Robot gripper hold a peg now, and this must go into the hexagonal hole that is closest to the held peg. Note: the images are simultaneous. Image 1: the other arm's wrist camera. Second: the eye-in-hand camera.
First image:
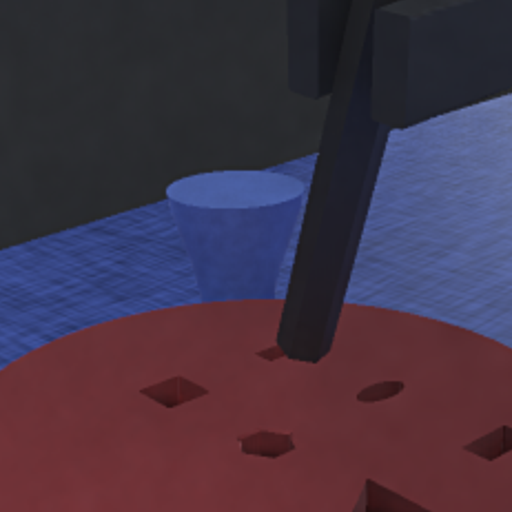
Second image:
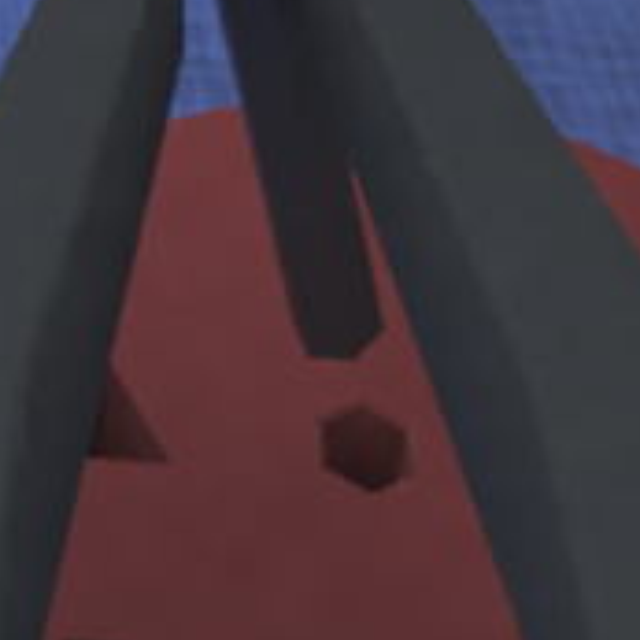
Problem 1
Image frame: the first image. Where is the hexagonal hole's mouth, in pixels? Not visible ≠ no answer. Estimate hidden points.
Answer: x=267, y=441

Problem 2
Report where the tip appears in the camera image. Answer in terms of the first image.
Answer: x=302, y=347

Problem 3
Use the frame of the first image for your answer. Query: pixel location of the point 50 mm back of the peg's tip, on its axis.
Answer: x=364, y=98

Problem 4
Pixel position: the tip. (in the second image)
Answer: x=338, y=327

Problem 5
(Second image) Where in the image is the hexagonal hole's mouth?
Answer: x=367, y=446

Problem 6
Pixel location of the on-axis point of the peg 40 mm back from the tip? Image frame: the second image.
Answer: x=273, y=39

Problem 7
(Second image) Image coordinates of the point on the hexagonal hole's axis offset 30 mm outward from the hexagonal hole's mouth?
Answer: x=404, y=257

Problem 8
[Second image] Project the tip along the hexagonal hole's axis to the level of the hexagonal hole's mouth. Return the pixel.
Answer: x=314, y=466

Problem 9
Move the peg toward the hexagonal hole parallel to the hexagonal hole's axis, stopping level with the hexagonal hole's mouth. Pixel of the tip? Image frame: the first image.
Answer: x=301, y=448

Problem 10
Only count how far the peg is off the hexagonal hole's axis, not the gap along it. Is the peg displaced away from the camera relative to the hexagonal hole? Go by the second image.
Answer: No

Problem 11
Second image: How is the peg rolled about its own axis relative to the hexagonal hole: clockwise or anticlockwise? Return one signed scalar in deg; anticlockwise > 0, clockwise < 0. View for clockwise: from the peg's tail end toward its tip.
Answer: 16

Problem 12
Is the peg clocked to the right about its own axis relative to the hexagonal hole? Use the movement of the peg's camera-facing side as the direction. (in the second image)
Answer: yes

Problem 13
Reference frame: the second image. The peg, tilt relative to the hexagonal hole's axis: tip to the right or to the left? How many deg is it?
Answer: right, 17 deg

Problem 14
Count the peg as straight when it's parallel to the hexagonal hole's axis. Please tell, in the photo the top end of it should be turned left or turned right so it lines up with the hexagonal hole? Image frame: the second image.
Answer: right

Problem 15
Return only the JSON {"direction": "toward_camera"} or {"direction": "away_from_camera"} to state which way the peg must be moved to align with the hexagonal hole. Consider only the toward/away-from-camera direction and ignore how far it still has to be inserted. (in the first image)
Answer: {"direction": "away_from_camera"}

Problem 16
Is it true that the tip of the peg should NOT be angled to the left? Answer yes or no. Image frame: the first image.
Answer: yes

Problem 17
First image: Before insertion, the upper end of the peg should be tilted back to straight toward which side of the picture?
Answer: Left
